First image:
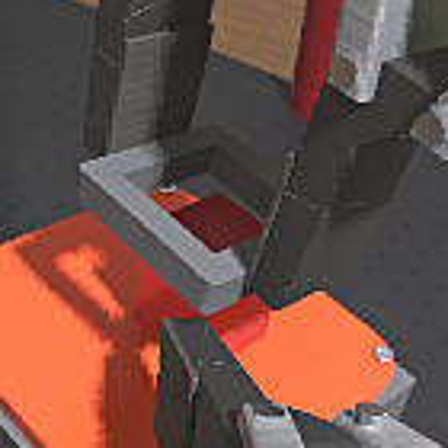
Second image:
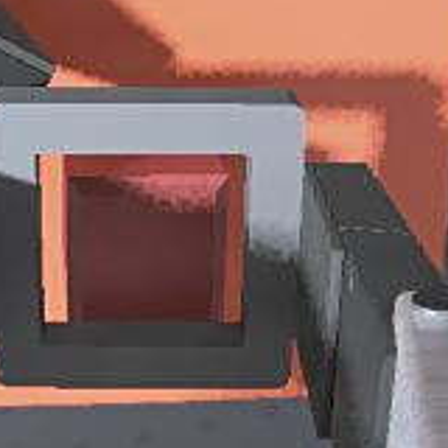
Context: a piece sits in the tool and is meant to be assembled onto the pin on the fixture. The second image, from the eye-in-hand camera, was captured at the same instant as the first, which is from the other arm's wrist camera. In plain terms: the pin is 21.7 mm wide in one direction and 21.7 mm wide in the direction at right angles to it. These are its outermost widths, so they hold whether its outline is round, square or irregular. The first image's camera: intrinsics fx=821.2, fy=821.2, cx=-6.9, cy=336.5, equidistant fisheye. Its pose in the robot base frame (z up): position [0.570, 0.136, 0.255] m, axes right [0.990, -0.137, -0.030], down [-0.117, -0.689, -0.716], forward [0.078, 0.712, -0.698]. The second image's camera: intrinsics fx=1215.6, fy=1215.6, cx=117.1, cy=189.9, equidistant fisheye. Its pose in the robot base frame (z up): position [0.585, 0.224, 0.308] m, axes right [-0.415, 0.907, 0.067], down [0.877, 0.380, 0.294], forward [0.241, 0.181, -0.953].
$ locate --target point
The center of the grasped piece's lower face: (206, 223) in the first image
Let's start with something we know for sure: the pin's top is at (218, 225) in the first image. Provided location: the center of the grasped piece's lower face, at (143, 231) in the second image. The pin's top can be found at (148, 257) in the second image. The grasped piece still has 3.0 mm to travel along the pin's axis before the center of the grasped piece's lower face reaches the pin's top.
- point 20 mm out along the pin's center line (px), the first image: (232, 141)
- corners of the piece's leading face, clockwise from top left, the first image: (71, 195), (208, 150), (336, 253), (203, 318)
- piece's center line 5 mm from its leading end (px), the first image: (212, 203)
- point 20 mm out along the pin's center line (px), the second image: (163, 316)
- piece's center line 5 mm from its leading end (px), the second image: (143, 246)
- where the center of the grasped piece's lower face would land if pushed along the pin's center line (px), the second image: (141, 223)
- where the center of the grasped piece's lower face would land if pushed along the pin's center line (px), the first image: (204, 235)
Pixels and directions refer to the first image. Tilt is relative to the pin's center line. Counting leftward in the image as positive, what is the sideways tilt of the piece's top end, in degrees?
-6.2°
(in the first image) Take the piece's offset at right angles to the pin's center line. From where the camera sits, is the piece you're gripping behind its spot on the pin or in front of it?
In front
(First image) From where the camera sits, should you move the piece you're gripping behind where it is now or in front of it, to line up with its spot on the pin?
Behind
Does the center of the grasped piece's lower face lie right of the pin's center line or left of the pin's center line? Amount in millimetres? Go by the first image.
left, 2.4 mm
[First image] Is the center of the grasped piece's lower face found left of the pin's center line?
yes
